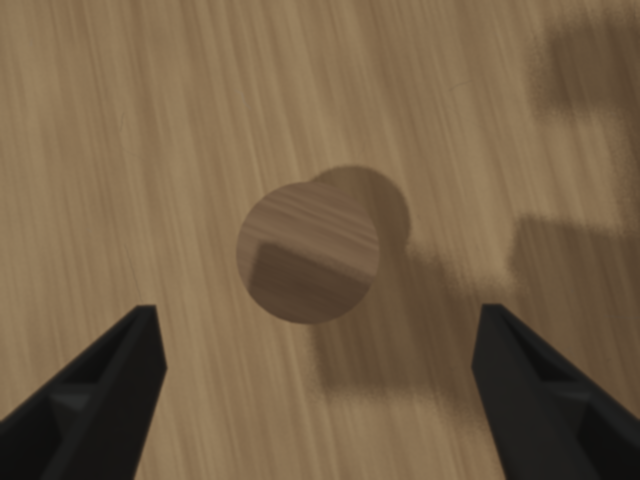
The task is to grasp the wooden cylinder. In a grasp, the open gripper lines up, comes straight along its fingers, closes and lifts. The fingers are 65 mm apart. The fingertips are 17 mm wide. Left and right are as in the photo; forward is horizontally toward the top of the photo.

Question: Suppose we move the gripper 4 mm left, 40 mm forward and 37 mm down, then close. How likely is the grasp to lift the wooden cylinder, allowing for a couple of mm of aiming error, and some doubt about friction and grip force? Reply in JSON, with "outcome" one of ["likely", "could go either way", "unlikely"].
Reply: {"outcome": "could go either way"}

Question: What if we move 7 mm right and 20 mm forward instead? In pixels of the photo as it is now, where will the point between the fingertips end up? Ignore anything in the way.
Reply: [350, 242]

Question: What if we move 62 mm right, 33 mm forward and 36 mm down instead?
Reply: [539, 209]
